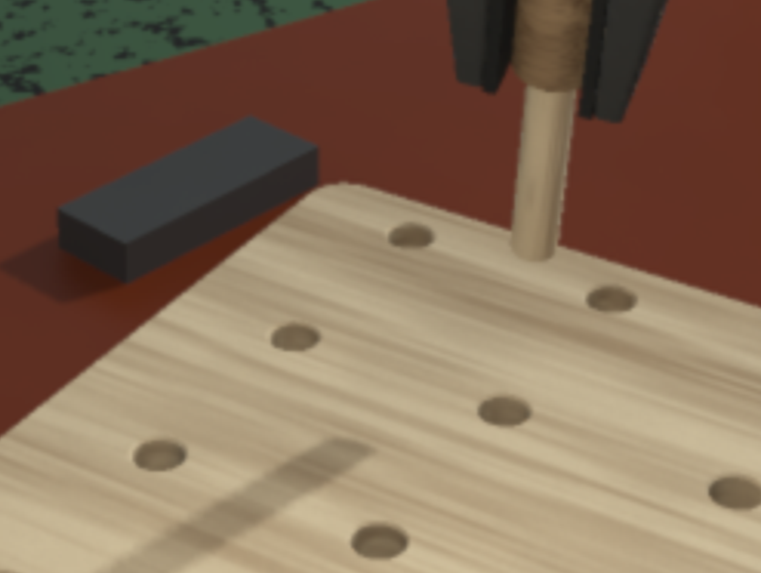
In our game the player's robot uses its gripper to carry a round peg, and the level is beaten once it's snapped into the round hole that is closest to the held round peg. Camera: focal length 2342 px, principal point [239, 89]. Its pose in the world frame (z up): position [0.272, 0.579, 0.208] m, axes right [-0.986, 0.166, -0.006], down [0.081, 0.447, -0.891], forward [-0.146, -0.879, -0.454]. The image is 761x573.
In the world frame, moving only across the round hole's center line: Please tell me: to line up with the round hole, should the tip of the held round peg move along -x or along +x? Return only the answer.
+x

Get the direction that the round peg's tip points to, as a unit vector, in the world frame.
[-0.05, -0.28, -0.96]

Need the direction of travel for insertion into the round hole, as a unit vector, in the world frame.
[0.00, 0.00, -1.00]

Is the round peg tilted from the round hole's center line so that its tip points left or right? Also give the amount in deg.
left, 2°

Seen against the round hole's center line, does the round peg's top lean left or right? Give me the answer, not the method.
right

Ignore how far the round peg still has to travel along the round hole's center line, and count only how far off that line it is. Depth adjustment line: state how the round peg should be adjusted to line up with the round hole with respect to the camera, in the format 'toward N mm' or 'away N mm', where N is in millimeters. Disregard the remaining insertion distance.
toward 10.8 mm

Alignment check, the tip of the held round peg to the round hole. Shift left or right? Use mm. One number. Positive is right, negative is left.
-2.9

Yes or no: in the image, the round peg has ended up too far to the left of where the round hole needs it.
No

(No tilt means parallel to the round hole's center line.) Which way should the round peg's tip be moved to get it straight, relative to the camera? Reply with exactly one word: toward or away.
toward
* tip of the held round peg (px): [533, 245]
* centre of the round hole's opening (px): [503, 409]
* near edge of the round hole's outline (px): [502, 424]
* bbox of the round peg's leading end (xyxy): [510, 228, 557, 262]
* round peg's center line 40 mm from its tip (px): [557, 29]
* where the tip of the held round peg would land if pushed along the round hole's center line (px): [526, 367]
